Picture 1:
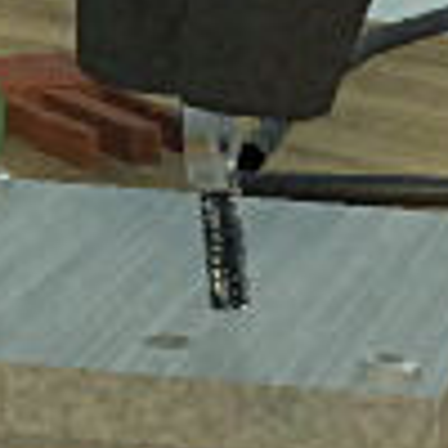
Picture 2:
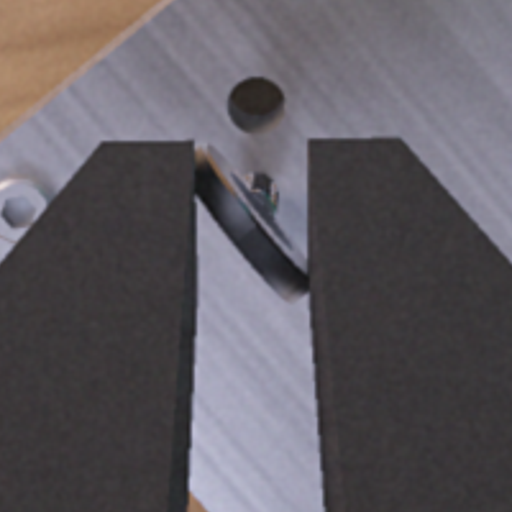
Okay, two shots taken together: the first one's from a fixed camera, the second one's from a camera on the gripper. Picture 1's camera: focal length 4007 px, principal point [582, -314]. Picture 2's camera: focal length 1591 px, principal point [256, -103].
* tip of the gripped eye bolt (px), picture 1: [231, 304]
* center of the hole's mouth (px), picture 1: [168, 341]
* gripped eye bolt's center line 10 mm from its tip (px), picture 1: [219, 203]
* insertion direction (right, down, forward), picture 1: [-0.05, 1.00, 0.08]
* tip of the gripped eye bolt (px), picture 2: [255, 194]
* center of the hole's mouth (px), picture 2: [256, 105]
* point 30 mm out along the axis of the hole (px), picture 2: [253, 218]
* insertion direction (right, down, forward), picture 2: [0.01, -0.12, 0.99]
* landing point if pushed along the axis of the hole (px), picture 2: [256, 185]
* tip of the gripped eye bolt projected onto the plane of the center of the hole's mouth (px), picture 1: [229, 331]

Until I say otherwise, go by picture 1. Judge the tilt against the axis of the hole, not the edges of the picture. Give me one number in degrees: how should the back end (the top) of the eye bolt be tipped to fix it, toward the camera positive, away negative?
-8°

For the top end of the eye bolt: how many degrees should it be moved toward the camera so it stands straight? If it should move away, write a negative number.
-8°

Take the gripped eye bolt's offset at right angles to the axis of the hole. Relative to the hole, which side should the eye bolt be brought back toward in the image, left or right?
Left

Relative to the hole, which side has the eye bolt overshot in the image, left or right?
Right

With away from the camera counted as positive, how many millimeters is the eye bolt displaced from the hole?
4.4 mm

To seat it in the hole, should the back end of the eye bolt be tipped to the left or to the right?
right
